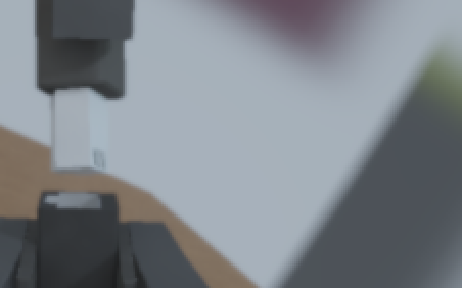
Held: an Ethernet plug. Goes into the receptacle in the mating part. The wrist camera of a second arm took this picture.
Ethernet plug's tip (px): (83, 171)
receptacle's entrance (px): (78, 200)
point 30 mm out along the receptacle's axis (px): (83, 32)
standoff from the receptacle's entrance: 3.9 mm
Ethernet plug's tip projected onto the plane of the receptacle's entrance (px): (82, 191)
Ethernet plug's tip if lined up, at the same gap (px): (79, 179)
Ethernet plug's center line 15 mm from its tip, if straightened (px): (85, 92)
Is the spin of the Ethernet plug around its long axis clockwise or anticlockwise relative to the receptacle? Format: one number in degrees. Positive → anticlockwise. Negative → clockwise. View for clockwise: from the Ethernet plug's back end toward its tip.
-19
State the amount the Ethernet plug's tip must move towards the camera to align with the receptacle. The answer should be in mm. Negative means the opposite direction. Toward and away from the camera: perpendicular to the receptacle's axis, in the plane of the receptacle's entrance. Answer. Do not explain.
8.0
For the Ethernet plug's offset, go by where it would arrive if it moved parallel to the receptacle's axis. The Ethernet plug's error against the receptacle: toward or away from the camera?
Away
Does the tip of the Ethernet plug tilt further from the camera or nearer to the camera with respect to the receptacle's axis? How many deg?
17° nearer
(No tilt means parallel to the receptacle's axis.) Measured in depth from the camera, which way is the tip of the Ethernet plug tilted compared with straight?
Toward the camera
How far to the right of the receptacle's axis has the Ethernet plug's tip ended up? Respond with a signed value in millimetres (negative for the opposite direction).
0.7
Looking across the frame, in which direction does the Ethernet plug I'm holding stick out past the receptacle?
To the right.
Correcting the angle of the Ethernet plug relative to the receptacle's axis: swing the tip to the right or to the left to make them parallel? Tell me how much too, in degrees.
3° left
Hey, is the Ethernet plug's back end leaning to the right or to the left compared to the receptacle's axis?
left
